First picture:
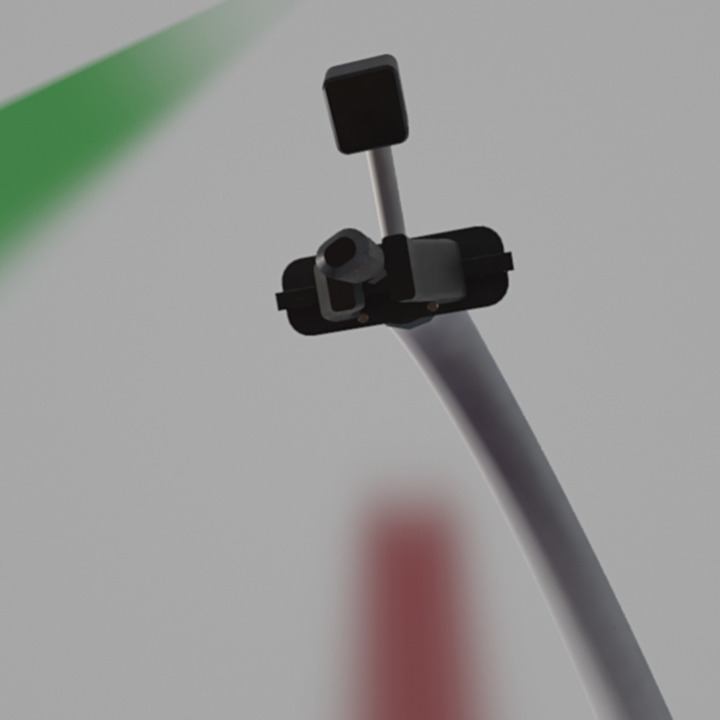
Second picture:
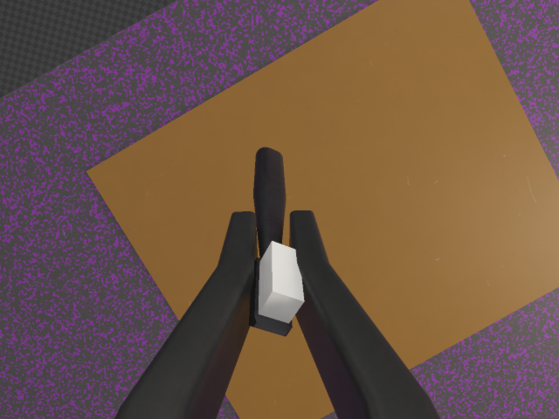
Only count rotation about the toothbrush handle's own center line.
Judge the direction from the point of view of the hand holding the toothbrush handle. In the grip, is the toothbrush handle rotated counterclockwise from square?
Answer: no
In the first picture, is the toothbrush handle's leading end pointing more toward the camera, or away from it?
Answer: toward
